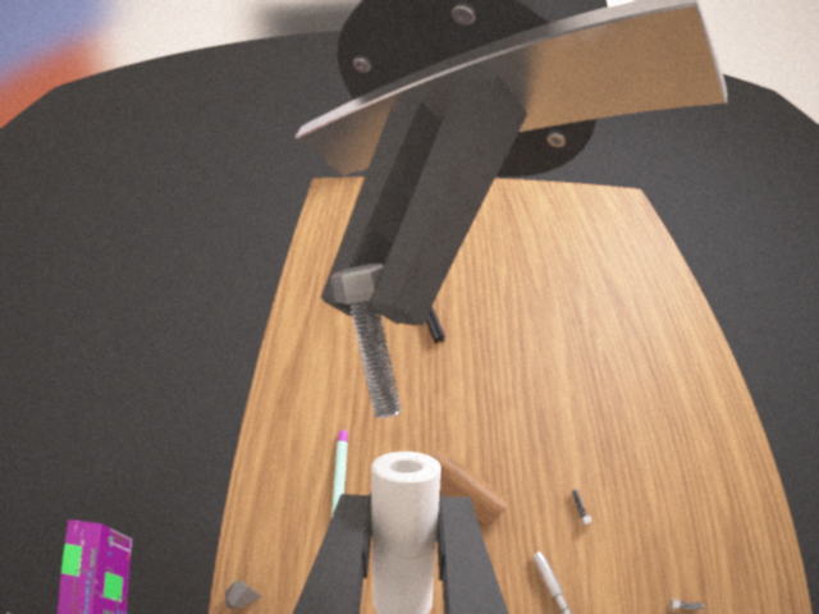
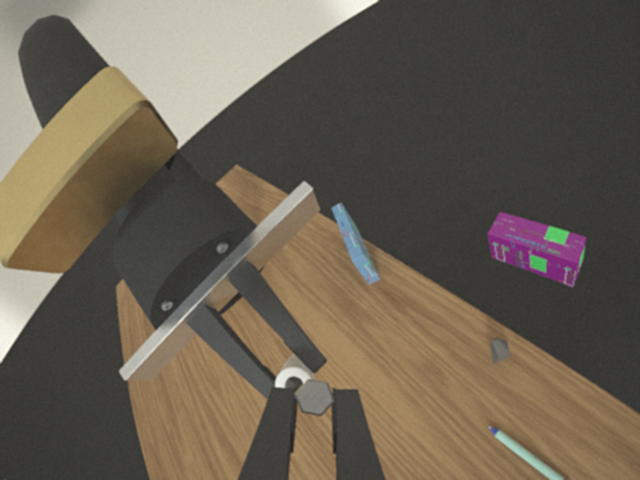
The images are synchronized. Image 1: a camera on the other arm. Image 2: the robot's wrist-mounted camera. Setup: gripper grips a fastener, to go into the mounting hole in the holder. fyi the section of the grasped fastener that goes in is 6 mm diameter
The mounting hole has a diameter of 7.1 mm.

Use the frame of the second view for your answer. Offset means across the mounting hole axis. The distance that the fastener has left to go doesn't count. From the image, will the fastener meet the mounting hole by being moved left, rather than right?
Yes
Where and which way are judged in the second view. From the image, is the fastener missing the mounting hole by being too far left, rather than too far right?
No
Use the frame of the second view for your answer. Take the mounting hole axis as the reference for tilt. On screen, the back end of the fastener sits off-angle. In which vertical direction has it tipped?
Up
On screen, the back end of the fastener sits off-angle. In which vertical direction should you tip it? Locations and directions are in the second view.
Down
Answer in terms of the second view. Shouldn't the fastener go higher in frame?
Yes
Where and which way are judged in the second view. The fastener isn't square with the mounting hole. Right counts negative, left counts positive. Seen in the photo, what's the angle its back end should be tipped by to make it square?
3°
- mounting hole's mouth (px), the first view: (406, 464)
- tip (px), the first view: (387, 412)
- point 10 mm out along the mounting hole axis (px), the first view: (407, 419)
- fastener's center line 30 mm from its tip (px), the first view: (357, 272)
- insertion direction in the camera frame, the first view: [-0.02, 1.00, 0.09]
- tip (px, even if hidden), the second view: (311, 394)
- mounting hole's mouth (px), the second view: (293, 385)
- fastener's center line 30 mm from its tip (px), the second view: (314, 397)
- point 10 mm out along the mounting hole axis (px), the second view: (291, 391)
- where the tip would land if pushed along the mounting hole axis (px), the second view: (312, 387)
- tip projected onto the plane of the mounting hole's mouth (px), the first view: (387, 453)
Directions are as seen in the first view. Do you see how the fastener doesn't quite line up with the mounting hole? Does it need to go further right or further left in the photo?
It needs to go further right.
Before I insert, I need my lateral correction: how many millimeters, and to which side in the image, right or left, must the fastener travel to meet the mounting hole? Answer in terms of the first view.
4 mm, right
